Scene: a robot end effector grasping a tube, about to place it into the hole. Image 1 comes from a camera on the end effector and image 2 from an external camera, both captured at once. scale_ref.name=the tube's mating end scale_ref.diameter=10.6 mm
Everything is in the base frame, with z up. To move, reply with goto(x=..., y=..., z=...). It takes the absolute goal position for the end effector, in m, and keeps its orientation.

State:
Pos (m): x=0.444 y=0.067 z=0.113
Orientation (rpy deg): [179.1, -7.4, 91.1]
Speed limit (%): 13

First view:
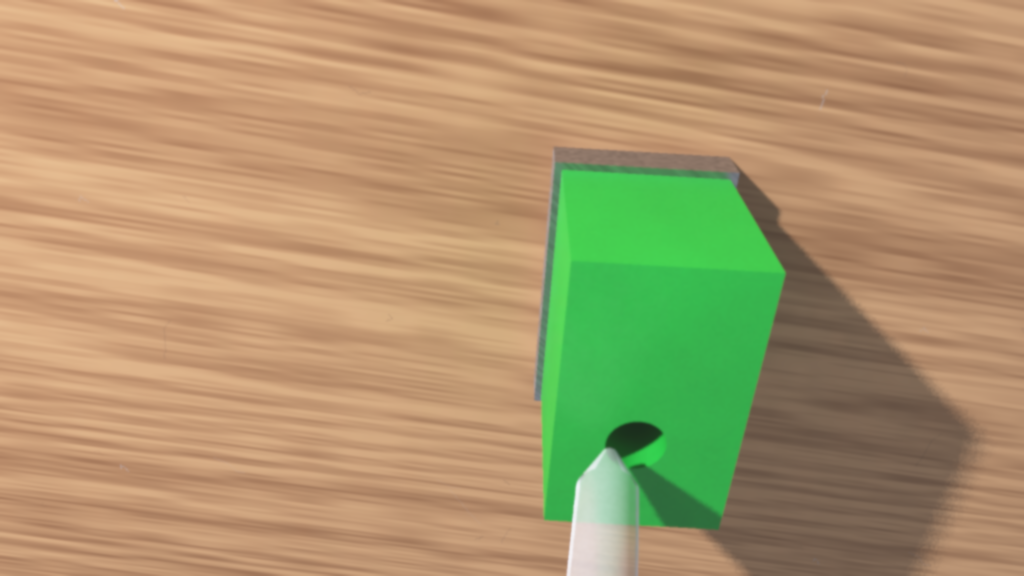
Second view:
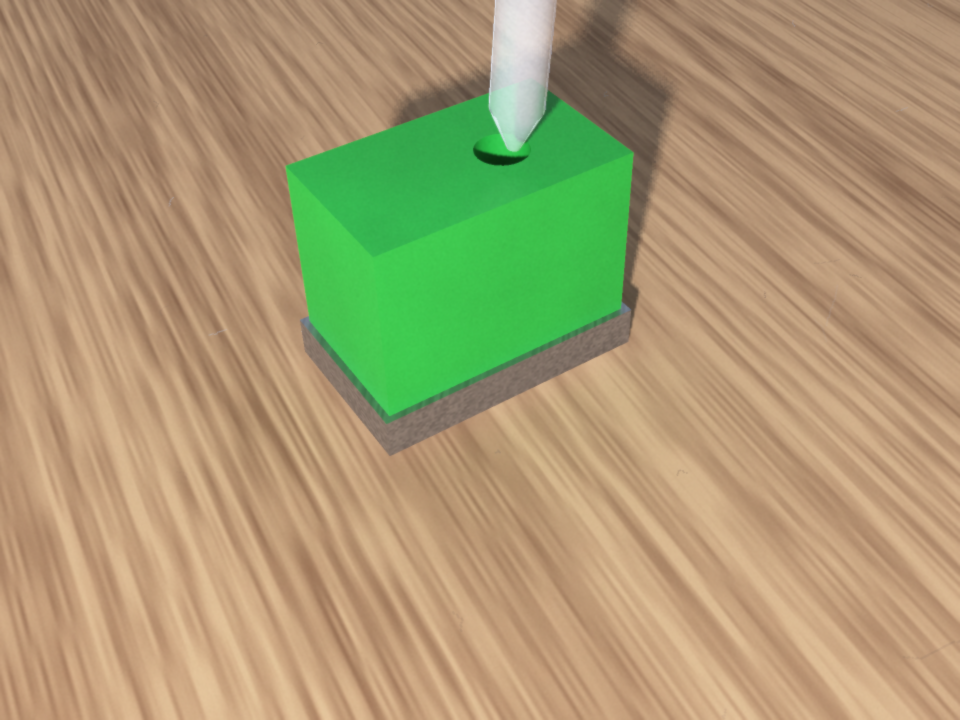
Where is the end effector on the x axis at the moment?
0.444

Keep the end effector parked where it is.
goto(x=0.444, y=0.067, z=0.113)

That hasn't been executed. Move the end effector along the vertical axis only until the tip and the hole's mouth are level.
goto(x=0.444, y=0.067, z=0.109)
